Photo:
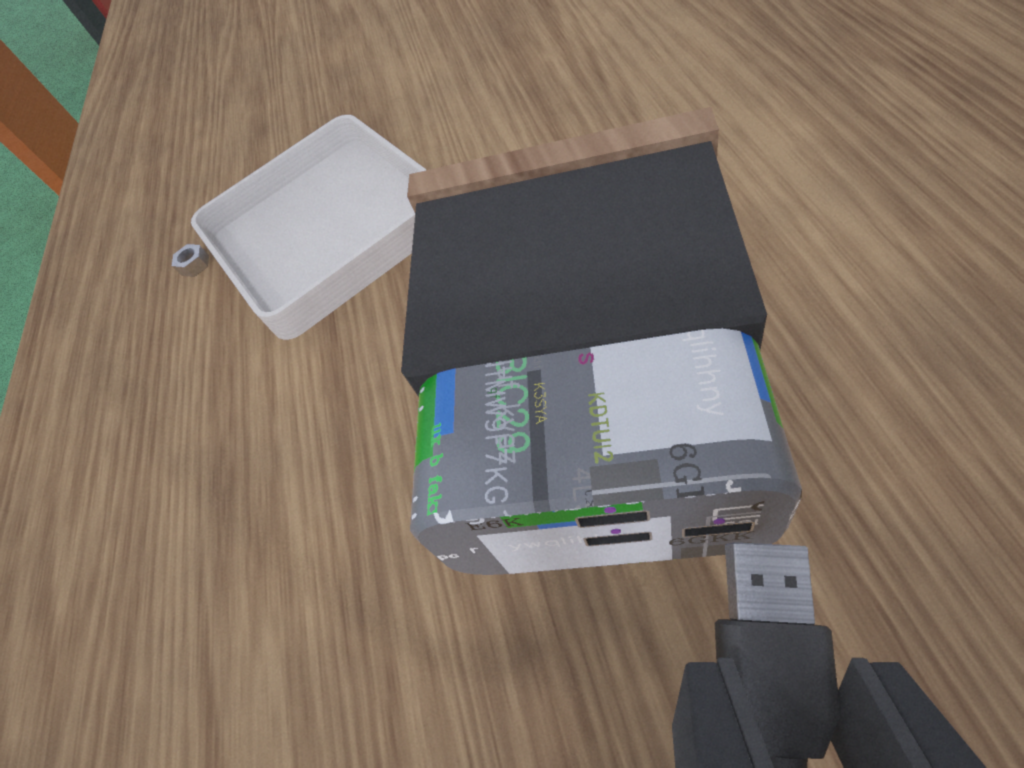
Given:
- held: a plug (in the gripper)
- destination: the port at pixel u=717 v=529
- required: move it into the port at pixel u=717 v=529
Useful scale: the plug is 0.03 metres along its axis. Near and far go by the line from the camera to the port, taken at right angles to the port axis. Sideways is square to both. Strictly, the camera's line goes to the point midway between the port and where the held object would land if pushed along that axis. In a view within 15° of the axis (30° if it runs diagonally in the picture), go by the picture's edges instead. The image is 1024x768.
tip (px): [765, 544]
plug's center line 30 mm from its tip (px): [781, 750]
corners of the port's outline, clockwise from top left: [684, 528], [752, 522], [750, 530], [684, 536]
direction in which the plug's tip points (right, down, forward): [0.05, -0.95, 0.31]
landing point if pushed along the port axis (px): [754, 501]
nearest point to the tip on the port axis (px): [726, 569]
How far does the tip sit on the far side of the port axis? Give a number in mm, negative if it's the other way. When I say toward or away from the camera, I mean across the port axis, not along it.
-12.1
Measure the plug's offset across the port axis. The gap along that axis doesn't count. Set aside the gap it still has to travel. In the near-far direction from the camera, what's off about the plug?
It's too near the camera.
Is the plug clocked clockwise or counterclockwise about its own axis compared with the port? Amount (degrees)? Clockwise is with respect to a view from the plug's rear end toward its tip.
clockwise, 14 deg
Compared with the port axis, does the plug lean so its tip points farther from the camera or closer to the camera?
closer
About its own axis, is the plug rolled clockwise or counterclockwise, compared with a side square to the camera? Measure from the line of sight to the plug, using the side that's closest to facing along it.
clockwise
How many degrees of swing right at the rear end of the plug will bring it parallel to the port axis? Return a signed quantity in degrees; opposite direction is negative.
+9
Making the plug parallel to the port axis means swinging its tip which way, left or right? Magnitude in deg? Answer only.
left, 9 deg
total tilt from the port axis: 15 deg
